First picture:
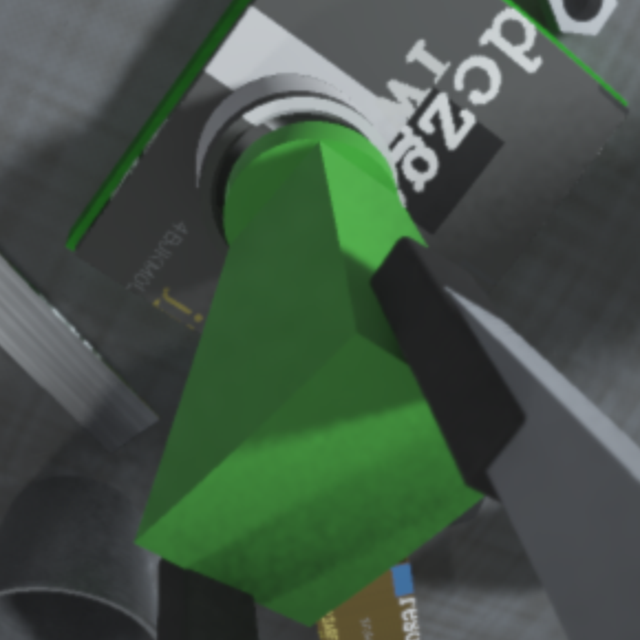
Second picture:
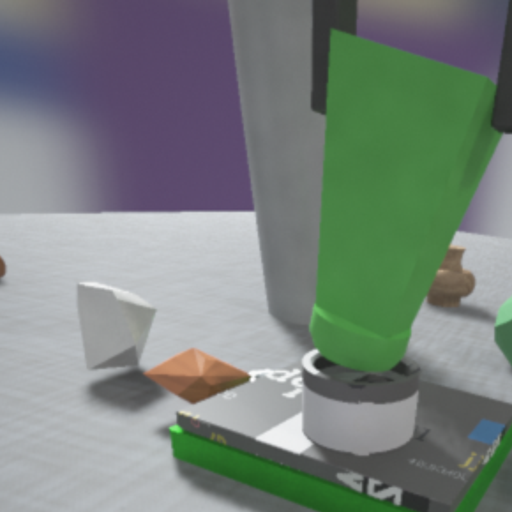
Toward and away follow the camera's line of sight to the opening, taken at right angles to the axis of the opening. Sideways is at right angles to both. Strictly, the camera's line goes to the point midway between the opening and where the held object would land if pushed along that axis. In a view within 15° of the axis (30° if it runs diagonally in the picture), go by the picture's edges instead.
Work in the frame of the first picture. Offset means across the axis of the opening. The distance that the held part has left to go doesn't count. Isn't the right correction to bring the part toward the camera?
No
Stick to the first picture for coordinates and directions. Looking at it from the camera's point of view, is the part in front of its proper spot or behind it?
front
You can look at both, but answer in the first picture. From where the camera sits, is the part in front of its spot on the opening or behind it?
in front
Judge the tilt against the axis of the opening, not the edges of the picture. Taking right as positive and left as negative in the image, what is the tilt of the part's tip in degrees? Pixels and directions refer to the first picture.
9.0°
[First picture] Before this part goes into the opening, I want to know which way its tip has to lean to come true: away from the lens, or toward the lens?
Away from the lens
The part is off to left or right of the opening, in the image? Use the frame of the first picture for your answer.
Right
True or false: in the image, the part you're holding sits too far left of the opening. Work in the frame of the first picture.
False
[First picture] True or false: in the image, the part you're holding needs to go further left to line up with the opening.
True
